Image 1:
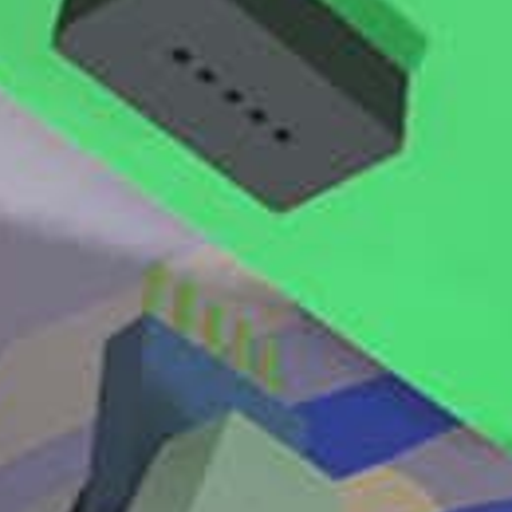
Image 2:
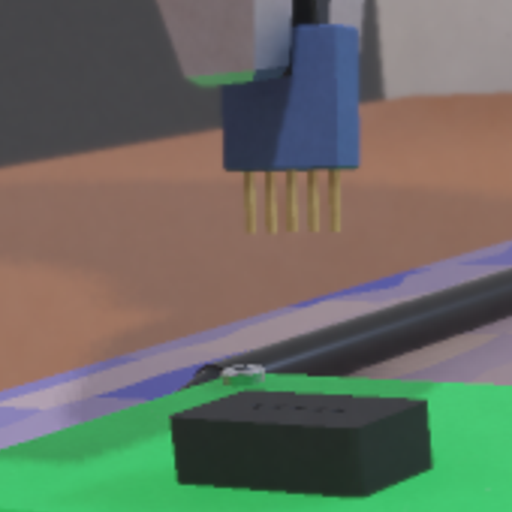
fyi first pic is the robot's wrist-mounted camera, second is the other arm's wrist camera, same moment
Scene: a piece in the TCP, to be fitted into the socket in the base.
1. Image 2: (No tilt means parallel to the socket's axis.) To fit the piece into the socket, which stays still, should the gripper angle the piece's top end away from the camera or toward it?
Angle the top end 6.9 degrees toward the camera.
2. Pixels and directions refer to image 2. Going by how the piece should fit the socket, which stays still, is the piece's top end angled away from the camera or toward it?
The top end is angled 6.9 degrees away from the camera.
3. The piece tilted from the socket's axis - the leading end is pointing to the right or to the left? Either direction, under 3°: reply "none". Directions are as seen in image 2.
Left
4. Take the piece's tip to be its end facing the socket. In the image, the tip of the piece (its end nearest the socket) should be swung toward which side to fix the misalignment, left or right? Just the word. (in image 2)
right
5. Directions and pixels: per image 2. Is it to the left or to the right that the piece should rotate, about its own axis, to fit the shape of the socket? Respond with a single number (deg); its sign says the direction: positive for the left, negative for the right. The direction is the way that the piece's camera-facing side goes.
0.1
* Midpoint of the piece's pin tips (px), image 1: x=212, y=305
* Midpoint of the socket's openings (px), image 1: x=231, y=97
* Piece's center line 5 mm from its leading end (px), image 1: x=209, y=365
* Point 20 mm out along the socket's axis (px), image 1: x=189, y=329
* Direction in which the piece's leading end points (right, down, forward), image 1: [-0.09, -0.63, 0.77]
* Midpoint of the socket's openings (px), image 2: x=297, y=408
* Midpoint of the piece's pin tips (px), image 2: x=292, y=232
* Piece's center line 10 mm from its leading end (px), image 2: x=290, y=126
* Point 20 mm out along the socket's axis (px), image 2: x=277, y=205
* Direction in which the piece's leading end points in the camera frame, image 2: [0.01, 0.99, 0.15]
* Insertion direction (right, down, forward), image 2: [0.08, 0.96, 0.28]
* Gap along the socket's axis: 17.3 mm
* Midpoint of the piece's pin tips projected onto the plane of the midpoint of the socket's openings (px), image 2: x=309, y=408
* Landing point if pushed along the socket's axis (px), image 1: x=247, y=106
